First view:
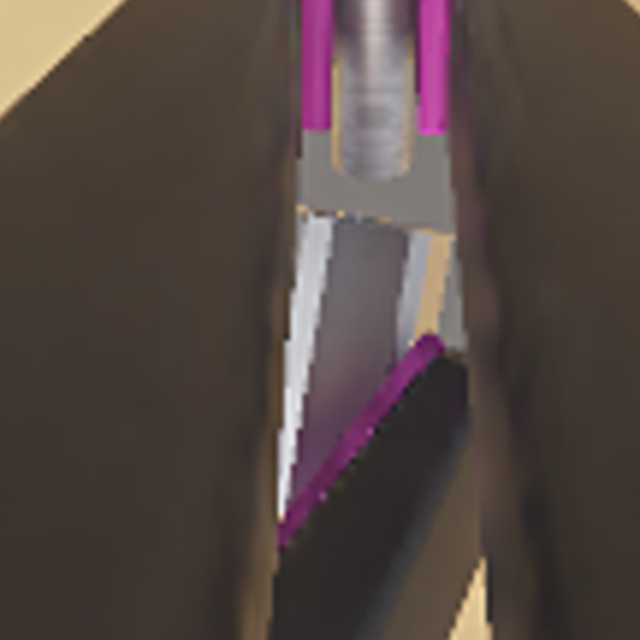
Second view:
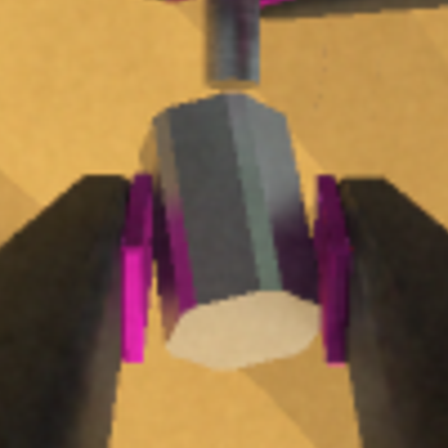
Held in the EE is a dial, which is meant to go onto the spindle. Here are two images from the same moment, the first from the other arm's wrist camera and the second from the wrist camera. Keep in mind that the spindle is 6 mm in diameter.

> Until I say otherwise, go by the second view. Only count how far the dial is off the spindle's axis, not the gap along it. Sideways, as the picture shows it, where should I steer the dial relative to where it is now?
Further right
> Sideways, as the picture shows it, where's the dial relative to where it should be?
Too far left
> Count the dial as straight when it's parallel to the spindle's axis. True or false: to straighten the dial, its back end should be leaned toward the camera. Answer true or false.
false
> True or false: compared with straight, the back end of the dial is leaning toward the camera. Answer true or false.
true
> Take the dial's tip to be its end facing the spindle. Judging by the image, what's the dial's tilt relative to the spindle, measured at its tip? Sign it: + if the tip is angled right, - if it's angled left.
-8°
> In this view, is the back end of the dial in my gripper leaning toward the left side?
No
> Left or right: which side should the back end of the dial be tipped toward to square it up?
Left
